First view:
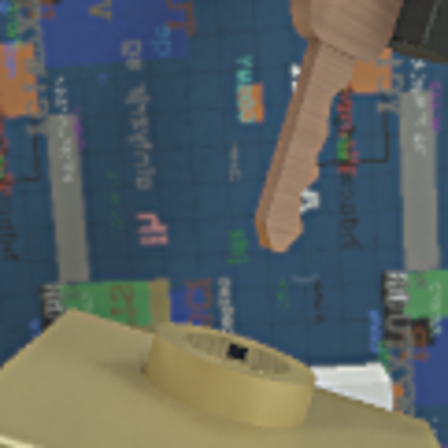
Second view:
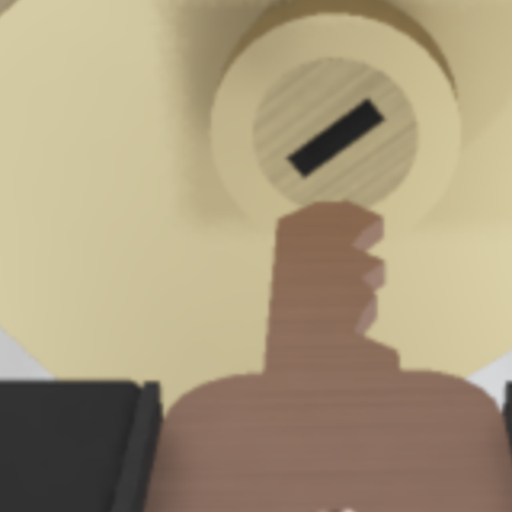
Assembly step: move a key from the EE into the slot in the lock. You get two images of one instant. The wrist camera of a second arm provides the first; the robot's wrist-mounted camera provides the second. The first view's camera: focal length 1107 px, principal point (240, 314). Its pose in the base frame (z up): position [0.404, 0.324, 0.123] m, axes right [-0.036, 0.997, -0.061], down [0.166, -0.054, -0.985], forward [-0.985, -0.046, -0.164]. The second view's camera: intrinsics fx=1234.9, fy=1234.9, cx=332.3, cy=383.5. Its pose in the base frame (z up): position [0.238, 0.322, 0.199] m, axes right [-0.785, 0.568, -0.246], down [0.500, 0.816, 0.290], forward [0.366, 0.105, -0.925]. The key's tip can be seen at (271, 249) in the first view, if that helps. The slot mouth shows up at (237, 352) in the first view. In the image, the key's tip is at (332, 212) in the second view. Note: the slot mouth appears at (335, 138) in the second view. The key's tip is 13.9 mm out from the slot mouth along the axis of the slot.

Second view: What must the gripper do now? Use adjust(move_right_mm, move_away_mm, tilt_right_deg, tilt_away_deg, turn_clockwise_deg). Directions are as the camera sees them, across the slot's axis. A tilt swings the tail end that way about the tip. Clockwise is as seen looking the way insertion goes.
adjust(-0.1, 0.0, -1, 2, -37)

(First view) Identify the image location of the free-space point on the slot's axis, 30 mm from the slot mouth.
(311, 124)

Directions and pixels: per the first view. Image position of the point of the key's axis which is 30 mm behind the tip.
(344, 13)

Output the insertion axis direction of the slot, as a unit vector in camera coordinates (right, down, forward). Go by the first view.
[-0.30, 0.94, 0.17]

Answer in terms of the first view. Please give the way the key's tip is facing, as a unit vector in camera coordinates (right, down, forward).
[-0.29, 0.95, 0.13]

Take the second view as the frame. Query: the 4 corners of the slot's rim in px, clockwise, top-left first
(285, 157), (368, 96), (386, 119), (304, 179)

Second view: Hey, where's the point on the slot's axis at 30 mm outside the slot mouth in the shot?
(324, 321)

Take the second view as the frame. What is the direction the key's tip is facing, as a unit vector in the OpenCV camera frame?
[0.00, -0.53, 0.84]

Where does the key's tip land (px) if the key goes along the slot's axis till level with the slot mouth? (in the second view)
(336, 139)

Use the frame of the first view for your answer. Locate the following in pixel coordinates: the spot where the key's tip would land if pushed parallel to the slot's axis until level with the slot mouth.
(238, 352)
